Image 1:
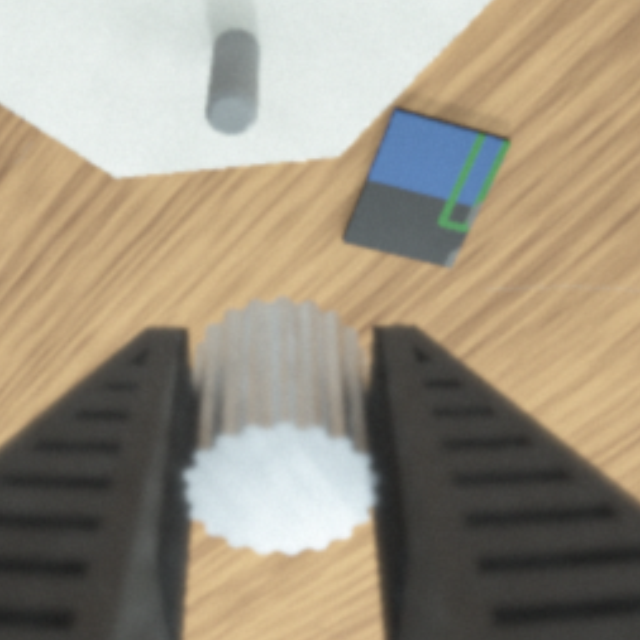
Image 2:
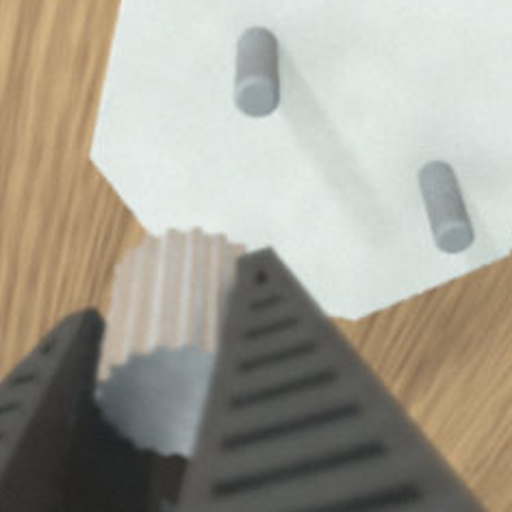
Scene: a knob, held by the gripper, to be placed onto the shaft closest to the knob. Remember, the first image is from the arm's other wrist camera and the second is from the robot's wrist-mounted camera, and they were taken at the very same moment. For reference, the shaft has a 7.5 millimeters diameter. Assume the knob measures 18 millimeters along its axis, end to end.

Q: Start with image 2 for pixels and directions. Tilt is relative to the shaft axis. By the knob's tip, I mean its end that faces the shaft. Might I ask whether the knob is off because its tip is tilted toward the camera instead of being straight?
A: Yes
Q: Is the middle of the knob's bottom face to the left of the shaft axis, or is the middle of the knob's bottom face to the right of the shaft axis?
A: left
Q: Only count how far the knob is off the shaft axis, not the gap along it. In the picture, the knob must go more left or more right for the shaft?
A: More right
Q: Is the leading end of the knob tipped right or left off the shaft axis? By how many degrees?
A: left, 1°
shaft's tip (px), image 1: [231, 115]
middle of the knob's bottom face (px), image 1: [279, 365]
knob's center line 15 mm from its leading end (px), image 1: [280, 470]
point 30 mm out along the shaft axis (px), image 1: [221, 242]
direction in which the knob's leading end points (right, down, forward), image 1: [-0.01, -0.54, 0.84]
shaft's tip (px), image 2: [256, 99]
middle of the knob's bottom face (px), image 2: [190, 286]
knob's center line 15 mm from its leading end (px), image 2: [183, 384]
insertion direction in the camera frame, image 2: [0.02, -0.59, 0.81]
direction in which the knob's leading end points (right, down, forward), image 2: [0.00, -0.62, 0.78]
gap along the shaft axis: 47 mm
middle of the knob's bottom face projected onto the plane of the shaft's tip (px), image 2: [210, 98]
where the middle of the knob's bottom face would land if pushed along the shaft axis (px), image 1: [278, 135]
